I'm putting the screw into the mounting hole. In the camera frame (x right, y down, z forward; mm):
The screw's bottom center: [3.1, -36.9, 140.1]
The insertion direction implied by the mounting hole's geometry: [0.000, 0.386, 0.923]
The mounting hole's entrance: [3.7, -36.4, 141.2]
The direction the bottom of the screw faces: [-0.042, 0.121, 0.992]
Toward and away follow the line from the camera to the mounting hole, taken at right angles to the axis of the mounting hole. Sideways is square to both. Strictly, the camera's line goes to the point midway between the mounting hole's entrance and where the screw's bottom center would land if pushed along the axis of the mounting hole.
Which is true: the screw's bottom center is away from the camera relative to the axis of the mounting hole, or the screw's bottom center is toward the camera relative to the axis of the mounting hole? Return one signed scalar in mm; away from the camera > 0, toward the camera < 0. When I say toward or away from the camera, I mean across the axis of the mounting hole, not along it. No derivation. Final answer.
0.0
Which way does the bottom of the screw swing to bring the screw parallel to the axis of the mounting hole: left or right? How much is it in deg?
Right, 3°
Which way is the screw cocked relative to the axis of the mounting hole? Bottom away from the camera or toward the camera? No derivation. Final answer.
Away
